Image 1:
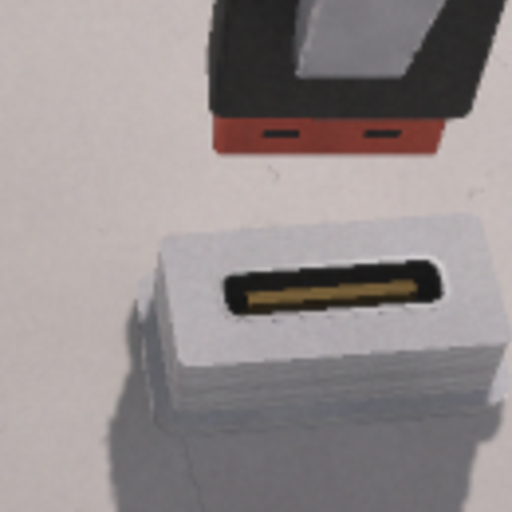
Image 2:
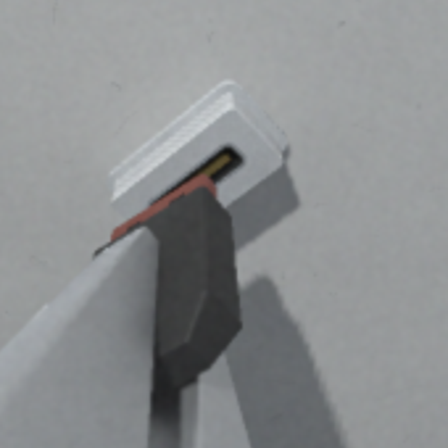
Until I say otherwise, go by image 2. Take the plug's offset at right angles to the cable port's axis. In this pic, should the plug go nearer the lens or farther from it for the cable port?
Farther
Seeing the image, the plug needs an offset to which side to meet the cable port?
The right
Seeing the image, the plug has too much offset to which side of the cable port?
The left
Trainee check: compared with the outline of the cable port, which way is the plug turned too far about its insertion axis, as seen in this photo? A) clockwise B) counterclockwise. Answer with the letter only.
A
